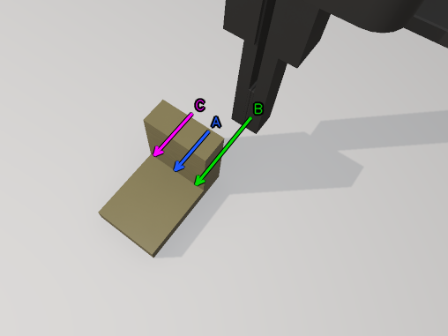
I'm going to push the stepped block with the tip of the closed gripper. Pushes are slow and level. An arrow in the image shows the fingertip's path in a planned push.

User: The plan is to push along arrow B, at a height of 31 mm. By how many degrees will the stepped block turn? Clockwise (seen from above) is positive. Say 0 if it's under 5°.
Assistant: 36
